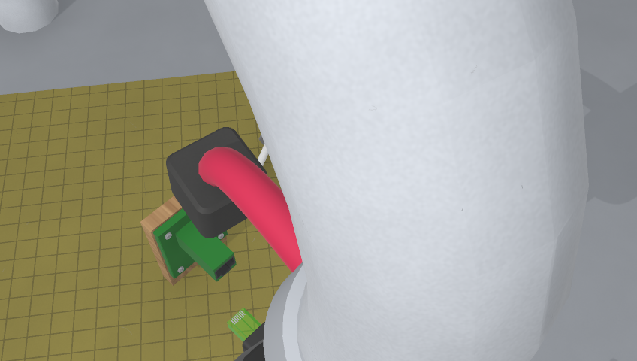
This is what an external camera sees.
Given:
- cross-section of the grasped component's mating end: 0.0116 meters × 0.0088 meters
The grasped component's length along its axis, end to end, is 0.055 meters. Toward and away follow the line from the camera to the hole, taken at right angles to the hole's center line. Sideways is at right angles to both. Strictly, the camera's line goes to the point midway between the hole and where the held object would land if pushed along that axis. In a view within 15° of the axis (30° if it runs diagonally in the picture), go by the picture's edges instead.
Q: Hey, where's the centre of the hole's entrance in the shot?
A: (225, 267)
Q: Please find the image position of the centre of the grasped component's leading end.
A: (235, 317)
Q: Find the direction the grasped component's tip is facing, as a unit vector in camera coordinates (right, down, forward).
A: [-0.72, -0.58, 0.39]
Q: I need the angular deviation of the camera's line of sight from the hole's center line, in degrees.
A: 66 deg
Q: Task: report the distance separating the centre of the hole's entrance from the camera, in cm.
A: 38.5 cm
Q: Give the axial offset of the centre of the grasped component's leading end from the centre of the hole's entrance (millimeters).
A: 26 mm
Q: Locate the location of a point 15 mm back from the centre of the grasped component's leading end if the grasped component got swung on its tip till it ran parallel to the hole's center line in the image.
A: (255, 336)
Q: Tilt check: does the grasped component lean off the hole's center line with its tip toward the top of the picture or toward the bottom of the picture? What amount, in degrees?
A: 0 deg
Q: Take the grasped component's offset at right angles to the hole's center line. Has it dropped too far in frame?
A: Yes
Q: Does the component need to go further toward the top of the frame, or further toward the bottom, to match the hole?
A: Further toward the top
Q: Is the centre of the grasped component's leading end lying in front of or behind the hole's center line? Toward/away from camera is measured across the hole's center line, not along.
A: in front
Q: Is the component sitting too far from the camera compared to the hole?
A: No
